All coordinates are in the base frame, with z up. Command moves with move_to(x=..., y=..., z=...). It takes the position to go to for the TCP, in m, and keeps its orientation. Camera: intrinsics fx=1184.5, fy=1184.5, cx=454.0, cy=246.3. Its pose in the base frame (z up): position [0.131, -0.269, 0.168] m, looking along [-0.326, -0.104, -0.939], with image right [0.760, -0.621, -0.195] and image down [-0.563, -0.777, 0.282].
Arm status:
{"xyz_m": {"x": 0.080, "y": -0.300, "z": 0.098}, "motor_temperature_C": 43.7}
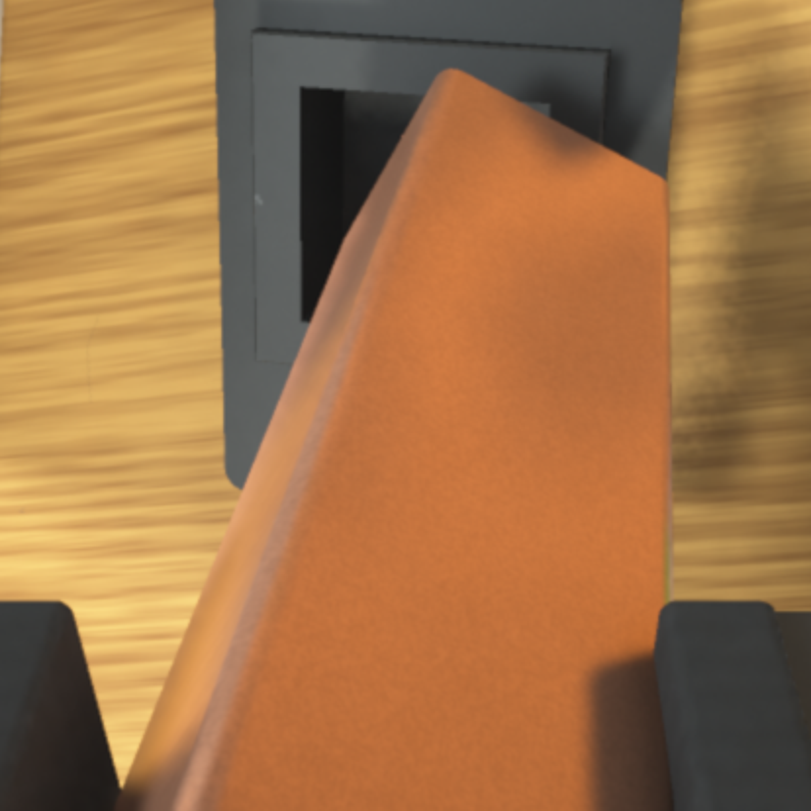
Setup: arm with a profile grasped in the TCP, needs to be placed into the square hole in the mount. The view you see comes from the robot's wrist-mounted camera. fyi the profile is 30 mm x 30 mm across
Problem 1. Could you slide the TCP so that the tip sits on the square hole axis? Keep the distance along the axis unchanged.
move_to(x=0.069, y=-0.294, z=0.098)
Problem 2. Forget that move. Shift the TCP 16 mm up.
move_to(x=0.080, y=-0.300, z=0.114)
